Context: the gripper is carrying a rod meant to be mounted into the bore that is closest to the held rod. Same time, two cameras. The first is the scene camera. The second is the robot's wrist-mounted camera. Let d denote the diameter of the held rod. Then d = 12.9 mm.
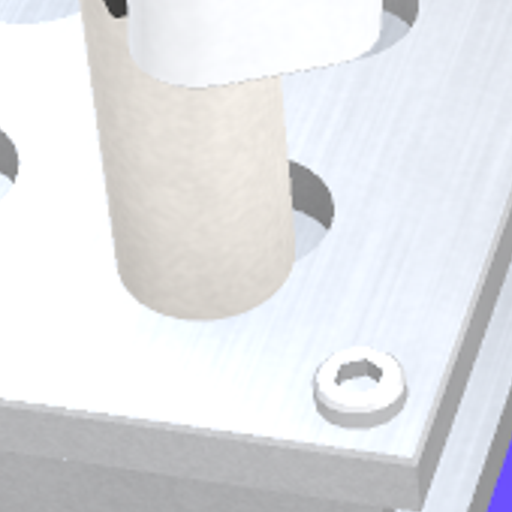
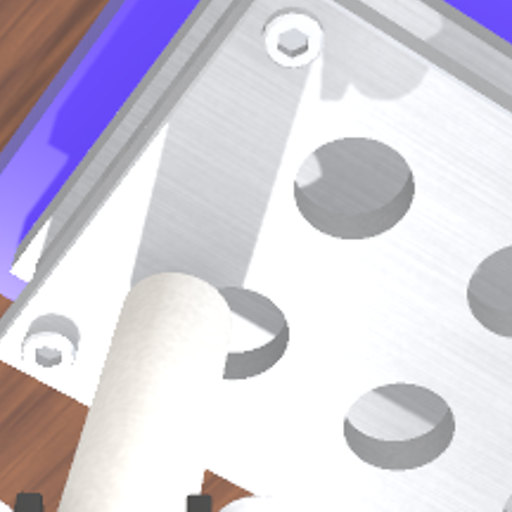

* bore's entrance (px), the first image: [242, 214]
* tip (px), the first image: [205, 253]
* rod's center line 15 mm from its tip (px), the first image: [189, 107]
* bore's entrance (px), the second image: [231, 334]
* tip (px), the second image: [176, 319]
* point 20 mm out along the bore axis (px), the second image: [226, 459]
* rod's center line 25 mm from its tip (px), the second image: [135, 480]
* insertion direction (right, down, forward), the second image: [0.01, -0.40, 0.92]
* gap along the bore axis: 3 mm
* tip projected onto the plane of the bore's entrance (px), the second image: [178, 303]
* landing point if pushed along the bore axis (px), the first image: [209, 283]
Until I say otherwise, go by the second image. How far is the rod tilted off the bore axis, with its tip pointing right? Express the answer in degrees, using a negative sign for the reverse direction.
5.6
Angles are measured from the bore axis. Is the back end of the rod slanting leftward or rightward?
It slants leftward.
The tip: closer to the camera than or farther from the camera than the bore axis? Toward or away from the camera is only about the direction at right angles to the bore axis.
closer
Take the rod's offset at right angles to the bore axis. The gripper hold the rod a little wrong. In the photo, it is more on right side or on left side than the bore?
Left side
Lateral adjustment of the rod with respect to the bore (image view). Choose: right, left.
Right
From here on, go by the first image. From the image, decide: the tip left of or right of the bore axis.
left
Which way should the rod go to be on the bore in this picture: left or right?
right
